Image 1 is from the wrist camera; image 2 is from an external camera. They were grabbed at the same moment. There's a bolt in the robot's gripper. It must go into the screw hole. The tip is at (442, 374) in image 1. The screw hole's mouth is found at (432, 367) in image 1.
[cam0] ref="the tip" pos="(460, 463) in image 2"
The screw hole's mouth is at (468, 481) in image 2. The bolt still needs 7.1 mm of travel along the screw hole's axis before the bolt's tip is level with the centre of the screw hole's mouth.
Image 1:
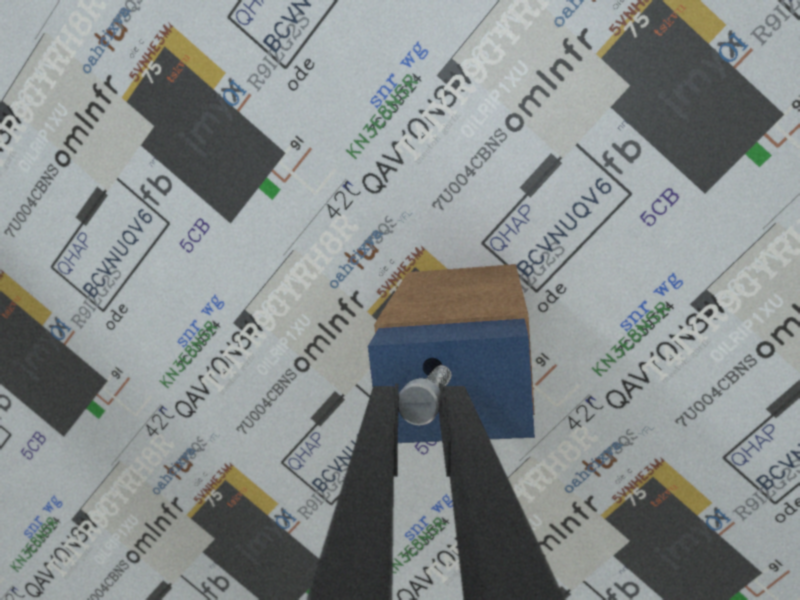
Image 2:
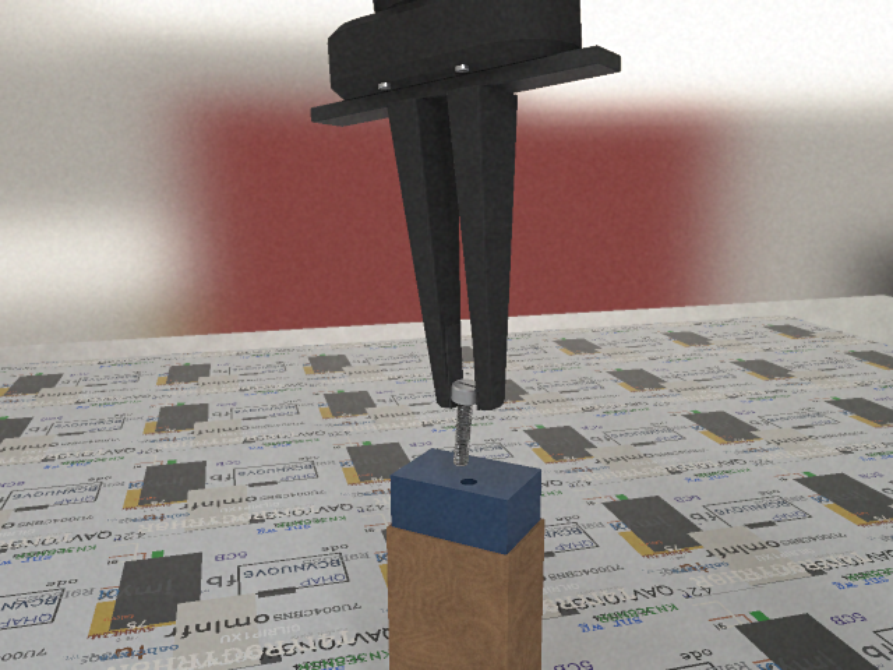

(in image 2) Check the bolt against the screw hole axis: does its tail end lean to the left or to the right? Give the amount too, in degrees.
right, 3.8°
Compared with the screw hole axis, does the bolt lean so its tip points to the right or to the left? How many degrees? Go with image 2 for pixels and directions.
left, 3.8°
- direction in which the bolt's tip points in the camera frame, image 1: [0.26, -0.13, 0.96]
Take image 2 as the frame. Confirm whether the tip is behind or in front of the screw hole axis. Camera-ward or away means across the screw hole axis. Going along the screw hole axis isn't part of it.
behind
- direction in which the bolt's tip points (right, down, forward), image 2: [-0.06, 0.93, 0.36]
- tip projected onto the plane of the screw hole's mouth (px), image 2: (460, 480)
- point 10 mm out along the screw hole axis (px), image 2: (468, 458)
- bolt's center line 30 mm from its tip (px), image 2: (466, 394)
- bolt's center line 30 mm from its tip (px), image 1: (420, 400)
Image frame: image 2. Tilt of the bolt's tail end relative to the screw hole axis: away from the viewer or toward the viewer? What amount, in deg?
toward, 8.3°
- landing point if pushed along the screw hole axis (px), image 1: (443, 367)
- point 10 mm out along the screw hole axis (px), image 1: (430, 377)
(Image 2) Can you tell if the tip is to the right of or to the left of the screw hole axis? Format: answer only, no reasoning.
left
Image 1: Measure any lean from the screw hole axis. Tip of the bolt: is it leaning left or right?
Right.
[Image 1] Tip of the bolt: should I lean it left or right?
Left.
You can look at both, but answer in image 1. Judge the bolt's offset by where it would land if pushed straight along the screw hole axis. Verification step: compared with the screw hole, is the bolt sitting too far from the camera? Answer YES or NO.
NO
